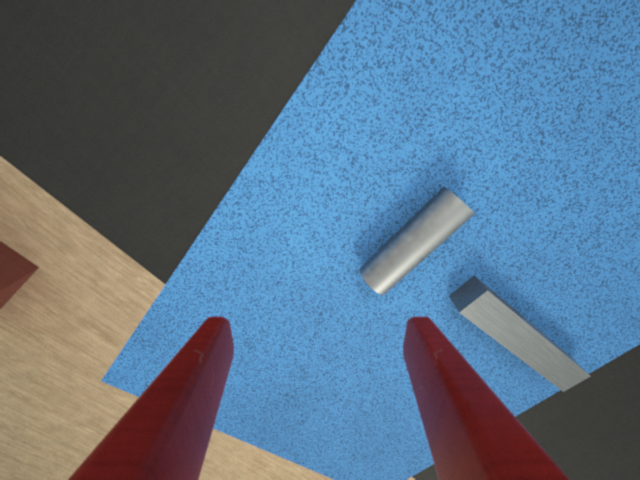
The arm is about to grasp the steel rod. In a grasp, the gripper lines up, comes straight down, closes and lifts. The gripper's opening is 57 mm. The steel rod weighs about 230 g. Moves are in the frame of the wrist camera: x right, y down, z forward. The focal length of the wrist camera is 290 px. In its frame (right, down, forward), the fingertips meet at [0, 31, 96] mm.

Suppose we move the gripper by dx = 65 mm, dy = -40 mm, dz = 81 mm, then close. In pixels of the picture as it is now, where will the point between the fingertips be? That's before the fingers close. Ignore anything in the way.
[425, 226]

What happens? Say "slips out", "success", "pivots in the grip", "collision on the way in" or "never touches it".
success

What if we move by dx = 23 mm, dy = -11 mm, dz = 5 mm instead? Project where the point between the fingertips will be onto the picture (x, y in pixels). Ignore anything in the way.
[386, 297]

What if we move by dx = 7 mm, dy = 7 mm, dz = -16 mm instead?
[344, 380]

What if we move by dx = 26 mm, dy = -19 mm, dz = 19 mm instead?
[384, 270]

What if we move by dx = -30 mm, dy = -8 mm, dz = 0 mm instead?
[226, 310]
